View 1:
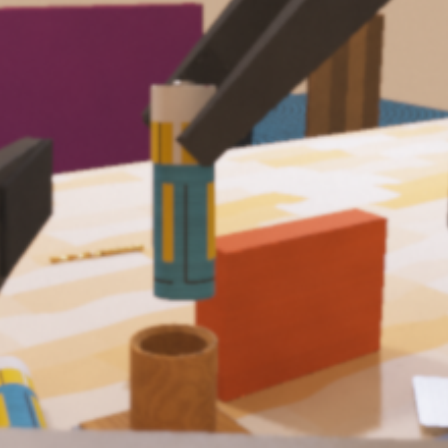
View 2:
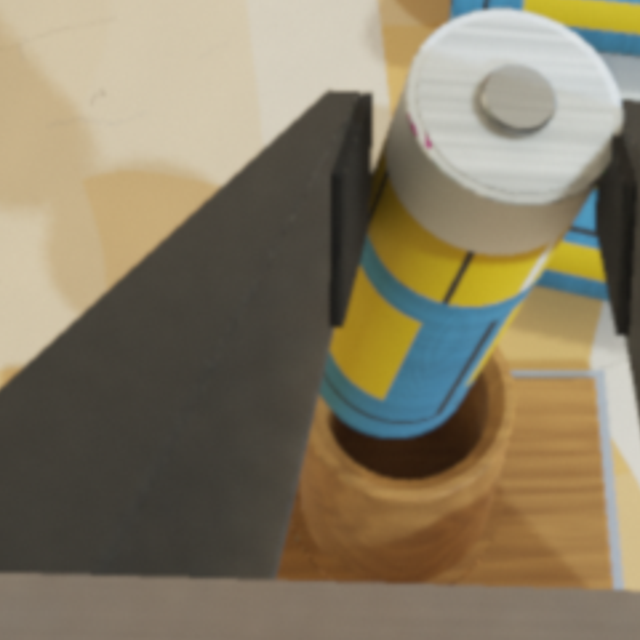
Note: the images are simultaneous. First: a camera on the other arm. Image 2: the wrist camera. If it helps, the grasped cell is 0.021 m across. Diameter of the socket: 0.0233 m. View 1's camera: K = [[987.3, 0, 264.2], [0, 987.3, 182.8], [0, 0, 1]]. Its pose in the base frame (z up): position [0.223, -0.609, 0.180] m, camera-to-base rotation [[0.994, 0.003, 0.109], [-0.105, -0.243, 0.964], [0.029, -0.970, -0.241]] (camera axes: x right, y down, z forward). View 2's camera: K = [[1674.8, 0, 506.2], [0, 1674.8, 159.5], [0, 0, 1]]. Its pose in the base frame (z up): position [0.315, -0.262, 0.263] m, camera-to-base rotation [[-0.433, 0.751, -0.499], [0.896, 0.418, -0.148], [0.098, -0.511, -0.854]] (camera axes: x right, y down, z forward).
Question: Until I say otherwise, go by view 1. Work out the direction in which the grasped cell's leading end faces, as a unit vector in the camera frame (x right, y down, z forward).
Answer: [-0.01, 0.99, 0.10]

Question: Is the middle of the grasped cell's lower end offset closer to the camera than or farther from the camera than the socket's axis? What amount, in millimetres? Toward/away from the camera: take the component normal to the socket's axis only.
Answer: 1.7 mm closer

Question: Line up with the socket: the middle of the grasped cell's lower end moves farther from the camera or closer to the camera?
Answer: Farther

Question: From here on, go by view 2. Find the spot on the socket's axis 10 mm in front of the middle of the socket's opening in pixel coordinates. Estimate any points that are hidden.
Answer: (411, 366)

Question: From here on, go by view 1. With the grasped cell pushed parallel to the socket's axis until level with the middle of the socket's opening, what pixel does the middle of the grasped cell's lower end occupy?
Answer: (183, 341)

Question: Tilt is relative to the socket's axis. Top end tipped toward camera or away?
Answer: away

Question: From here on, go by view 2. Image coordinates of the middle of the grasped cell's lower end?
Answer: (390, 360)

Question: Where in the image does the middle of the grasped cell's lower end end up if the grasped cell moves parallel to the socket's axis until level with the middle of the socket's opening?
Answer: (385, 409)

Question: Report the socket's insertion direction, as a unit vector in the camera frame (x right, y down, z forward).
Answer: [-0.10, 0.51, 0.85]

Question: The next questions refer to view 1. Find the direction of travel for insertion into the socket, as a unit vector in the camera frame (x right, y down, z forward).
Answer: [-0.03, 0.97, 0.24]

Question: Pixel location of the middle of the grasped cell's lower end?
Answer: (183, 295)

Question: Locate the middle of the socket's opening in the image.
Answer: (173, 339)

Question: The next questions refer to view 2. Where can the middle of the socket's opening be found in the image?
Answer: (408, 395)

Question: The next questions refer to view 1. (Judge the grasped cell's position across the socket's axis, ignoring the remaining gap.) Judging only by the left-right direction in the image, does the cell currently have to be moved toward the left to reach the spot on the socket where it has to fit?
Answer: Yes

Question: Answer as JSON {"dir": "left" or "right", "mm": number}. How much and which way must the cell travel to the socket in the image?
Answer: {"dir": "left", "mm": 3.3}

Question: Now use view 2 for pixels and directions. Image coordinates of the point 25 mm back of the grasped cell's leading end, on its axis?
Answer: (426, 286)

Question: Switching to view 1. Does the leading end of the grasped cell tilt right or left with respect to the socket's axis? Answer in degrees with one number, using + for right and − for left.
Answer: 0

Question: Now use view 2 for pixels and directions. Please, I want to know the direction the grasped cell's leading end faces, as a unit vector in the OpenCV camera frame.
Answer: [-0.23, 0.45, 0.86]

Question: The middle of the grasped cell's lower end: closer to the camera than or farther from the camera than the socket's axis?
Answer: Closer

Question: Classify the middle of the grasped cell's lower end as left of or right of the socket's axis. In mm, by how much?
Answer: 2.9 mm left

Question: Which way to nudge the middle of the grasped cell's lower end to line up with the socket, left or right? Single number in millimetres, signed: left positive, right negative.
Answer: -2.9
